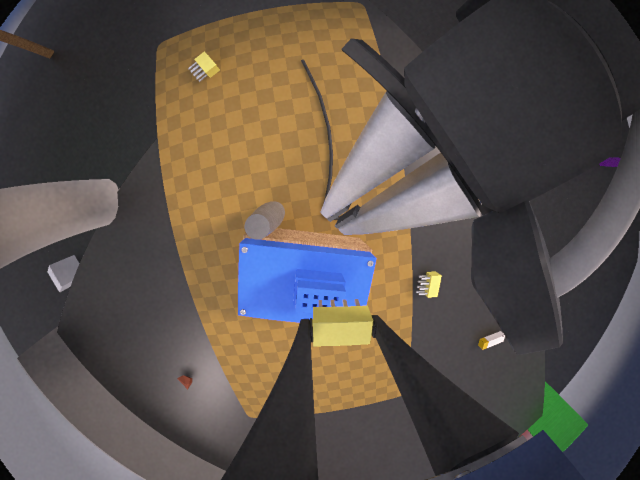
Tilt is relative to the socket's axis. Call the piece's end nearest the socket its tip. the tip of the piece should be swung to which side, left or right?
left
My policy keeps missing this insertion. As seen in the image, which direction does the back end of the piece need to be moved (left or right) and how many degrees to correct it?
Right, 4 degrees
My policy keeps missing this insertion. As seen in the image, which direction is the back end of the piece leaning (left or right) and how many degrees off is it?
Left, 4 degrees
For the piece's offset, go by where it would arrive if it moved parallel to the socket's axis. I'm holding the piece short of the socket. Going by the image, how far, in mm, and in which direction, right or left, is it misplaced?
12.1 mm, right
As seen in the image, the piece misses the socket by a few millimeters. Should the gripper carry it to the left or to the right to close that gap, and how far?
To the left, 12.1 mm
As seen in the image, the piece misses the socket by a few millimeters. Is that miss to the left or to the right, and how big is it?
To the right, 12.1 mm
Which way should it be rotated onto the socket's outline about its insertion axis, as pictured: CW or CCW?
CW
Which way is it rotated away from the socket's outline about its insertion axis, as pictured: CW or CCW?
CCW
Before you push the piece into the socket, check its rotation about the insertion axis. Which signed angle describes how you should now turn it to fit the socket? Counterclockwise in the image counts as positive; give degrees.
-8°
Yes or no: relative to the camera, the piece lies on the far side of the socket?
No
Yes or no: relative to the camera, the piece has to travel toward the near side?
No
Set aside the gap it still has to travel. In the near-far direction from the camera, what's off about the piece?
It's too near the camera.
